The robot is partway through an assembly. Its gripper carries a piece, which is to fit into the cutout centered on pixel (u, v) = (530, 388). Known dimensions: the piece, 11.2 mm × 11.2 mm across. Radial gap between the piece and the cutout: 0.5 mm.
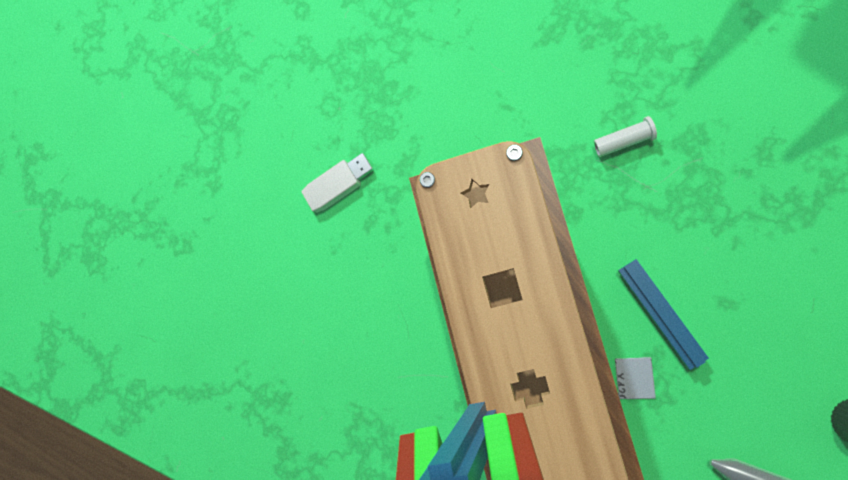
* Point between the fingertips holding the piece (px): [465, 440]
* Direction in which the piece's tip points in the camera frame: [0.23, 0.09, 0.97]
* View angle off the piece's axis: 15°
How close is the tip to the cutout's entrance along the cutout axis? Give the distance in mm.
Unclear from nearly end-on: probably 1 to 21 mm. A look from the side would help.
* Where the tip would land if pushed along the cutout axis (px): [484, 413]
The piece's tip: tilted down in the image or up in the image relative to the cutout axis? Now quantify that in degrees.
1° up
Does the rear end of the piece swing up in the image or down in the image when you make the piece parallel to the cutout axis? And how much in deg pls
1° up
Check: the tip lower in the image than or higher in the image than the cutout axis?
Lower
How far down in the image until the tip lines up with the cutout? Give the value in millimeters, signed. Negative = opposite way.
-9.0
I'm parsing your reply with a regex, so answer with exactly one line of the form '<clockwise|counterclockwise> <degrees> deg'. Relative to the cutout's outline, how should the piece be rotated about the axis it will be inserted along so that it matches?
counterclockwise 3 deg
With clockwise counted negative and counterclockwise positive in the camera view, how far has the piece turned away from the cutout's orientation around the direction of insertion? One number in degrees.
-3°
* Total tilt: 1°
